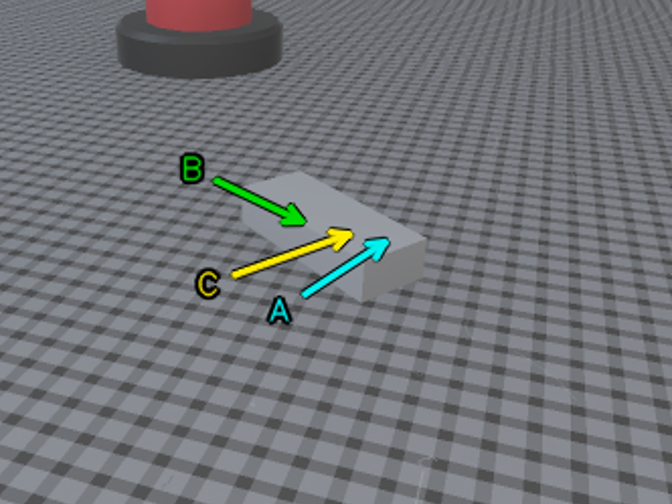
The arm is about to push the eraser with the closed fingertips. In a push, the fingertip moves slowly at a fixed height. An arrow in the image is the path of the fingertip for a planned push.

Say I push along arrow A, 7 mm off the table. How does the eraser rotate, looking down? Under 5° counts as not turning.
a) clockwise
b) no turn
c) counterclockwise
c
